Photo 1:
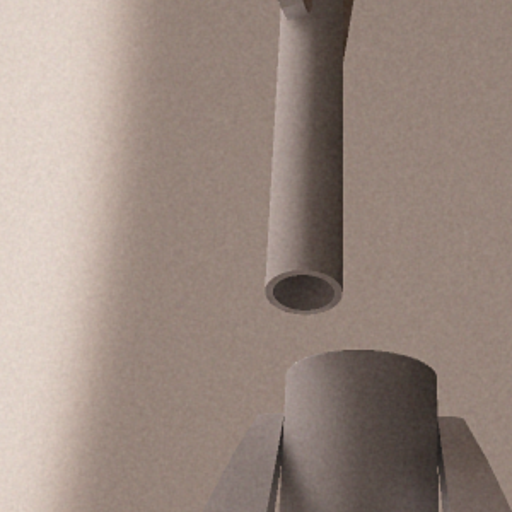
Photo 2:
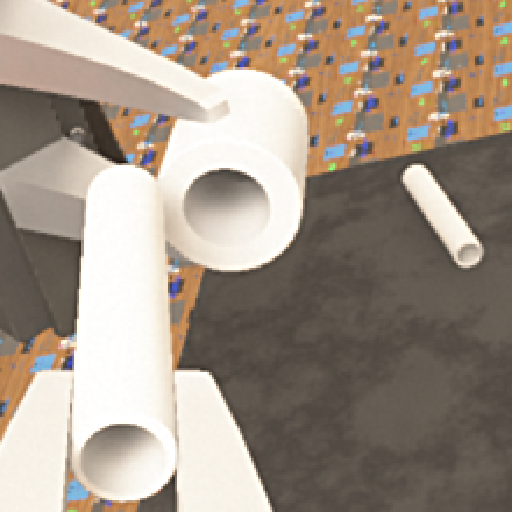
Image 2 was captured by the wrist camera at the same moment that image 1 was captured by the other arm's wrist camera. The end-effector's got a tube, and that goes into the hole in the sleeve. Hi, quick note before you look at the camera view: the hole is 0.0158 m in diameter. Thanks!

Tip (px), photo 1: [303, 293]
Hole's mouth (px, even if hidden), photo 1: [361, 376]
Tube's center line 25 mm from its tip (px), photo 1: [307, 178]
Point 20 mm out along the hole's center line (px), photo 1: [363, 273]
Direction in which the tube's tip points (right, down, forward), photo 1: [0.01, 0.85, -0.53]
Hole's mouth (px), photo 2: [226, 207]
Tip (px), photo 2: [125, 200]
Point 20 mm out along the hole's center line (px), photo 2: [214, 264]
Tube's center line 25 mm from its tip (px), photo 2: [124, 264]
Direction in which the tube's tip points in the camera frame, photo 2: [-0.05, -0.45, 0.89]
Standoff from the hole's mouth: 9.3 mm
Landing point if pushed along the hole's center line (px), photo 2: [133, 176]
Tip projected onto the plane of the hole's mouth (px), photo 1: [301, 345]
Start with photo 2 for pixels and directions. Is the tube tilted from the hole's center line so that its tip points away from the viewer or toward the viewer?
Away
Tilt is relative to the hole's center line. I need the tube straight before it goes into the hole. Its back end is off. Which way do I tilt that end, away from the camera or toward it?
Away from the camera.
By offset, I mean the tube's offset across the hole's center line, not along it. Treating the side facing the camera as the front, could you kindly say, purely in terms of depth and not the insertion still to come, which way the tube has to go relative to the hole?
Toward the back
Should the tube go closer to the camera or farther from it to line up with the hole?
Farther
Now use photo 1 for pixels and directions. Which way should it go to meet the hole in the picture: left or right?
Right
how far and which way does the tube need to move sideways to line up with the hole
10.3 mm right
